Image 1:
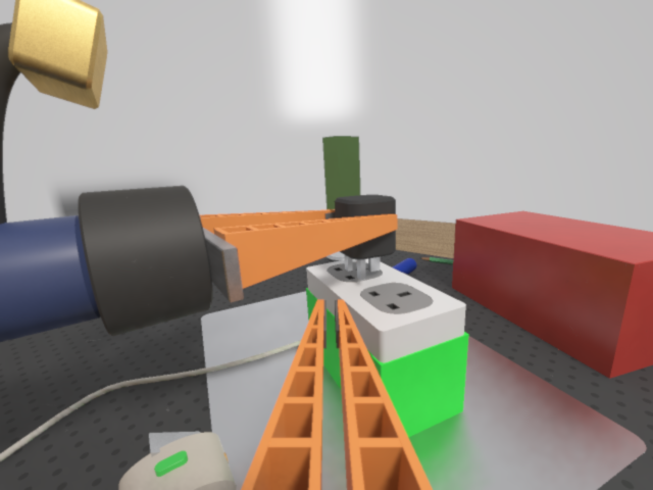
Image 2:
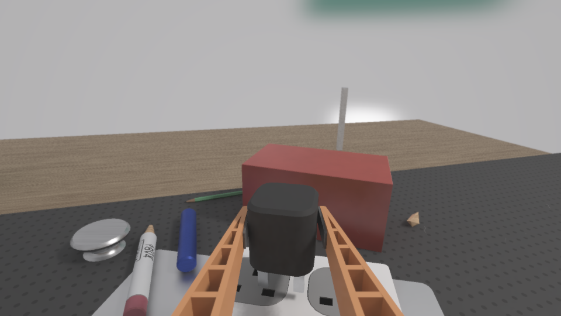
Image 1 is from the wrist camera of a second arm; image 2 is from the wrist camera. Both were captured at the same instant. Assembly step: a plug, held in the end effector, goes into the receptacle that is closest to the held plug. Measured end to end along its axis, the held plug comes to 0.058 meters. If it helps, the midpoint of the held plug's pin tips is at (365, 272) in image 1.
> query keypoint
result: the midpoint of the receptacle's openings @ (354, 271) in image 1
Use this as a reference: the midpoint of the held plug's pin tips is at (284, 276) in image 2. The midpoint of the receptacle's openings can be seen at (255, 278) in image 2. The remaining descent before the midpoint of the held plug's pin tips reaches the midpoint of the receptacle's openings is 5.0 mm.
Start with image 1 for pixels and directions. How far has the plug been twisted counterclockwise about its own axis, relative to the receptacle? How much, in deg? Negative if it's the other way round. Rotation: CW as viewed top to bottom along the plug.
-2

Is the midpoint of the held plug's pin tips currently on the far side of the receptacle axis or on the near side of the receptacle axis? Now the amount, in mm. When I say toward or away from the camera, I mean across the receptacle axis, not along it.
Near side, 17 mm
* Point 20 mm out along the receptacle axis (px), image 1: (353, 248)
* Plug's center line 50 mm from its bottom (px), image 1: (364, 208)
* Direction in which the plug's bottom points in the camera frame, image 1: [0.05, 0.97, 0.24]
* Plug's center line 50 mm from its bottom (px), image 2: (284, 207)
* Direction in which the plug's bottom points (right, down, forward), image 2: [0.00, 0.95, 0.31]
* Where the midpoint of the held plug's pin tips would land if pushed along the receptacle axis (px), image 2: (283, 282)
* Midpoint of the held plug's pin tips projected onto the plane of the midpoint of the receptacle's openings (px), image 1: (366, 278)
